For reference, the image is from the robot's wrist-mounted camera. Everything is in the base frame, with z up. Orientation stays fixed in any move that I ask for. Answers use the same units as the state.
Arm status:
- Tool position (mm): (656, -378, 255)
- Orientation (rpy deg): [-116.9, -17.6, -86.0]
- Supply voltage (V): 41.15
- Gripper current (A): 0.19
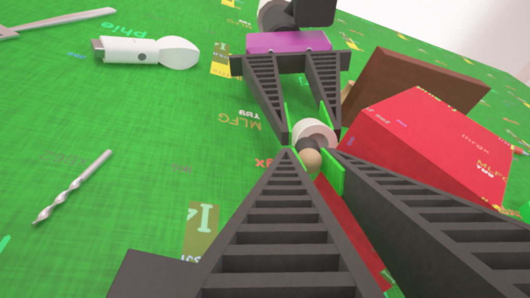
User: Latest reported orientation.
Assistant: [-116.9, -17.6, -86.0]
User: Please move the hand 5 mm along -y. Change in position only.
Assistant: (0, -5, 0)
